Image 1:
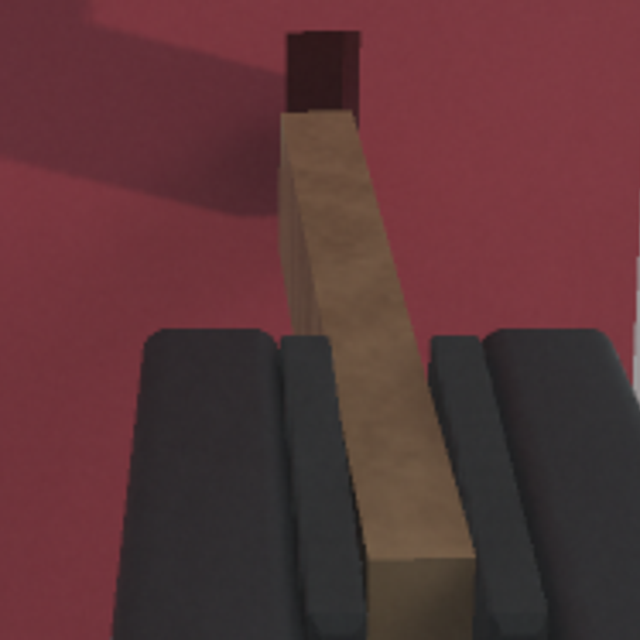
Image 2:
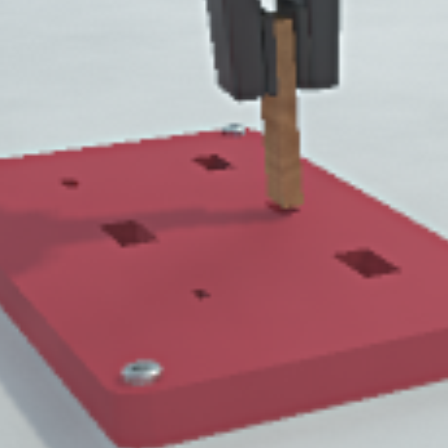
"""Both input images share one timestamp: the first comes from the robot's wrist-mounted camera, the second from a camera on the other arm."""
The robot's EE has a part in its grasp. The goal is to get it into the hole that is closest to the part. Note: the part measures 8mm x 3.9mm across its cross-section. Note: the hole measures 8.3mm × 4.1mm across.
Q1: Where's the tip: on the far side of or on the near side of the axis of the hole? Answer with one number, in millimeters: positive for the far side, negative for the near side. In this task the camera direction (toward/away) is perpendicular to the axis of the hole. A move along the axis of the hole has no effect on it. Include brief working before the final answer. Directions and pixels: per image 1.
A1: Image 1: tip at (315, 180), hole at (322, 101)
Image 2: tip at (285, 200), hole at (282, 207)
Let g be the gap along the axis, d the offset away from image 1's camera, and s the offset to the right in image 1
s ≈ -1.4 mm
In image 1 it looks 3.9 mm out along the axis: 0.44 g + 0.9 d + 0.01 s = 3.9
In image 2 it looks 1.3 mm out along the axis: 0.96 g - 0.24 d + 0.17 s = 1.3
Solving: g = 2.4 mm, d = 3.2 mm
Final answer: 3.2

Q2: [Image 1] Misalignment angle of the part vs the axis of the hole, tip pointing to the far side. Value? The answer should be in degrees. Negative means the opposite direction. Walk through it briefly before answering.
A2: Tip at (315, 180)
30 mm back along its center line: (399, 567)
If it were straight, that would be at (401, 556)
The difference has a component of 11.1 px to the far side
At about 22.97 px/mm, that's 11.1 / 22.97 = 0.5 mm
Its rear end leans asin(0.5 / 30) = 1° that way, so its tip points to the near side
Final answer: -1

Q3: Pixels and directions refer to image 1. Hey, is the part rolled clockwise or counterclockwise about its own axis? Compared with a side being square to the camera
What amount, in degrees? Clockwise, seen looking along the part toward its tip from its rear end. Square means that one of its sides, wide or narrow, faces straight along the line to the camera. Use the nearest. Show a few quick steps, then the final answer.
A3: Across its tip, its midline runs from (279, 181) to (350, 180)
Square to the camera, that would run from (280, 188) to (349, 173)
So it's rolled about 12° clockwise
Final answer: 12° clockwise

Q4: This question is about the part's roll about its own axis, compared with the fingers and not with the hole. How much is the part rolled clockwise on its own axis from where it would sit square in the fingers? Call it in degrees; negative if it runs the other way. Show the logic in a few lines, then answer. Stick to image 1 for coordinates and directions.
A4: Across its tip, its midline runs from (279, 181) to (350, 180)
Square in the fingers, that would run from (279, 181) to (350, 180)
So it's rolled about 0°
Final answer: 0
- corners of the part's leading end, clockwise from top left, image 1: (280, 112), (352, 111), (348, 247), (278, 248)
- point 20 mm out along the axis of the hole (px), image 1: (373, 299)
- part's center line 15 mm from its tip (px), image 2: (280, 123)
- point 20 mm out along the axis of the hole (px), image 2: (274, 105)
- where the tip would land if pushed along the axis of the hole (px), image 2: (286, 213)
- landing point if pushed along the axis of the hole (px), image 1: (310, 159)
